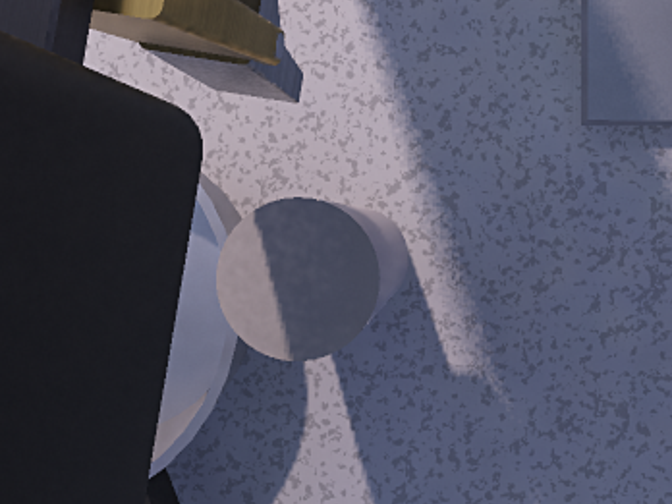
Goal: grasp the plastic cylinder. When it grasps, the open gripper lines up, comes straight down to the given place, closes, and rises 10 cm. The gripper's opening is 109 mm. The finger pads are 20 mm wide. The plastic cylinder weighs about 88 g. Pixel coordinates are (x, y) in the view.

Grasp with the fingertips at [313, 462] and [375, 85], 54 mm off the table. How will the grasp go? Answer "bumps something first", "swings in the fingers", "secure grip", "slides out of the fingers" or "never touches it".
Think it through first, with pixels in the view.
Way in: clear.
The fingers overlap it by 30 mm from their tips.
Width at the pads: 38 mm
Once gripped, the pads press on it head-on.
Weight: about 88 g
Center of mass: [334, 266], 6 mm horizontally from the middle of where it's gripped
The pads can hold that.
Answer: secure grip
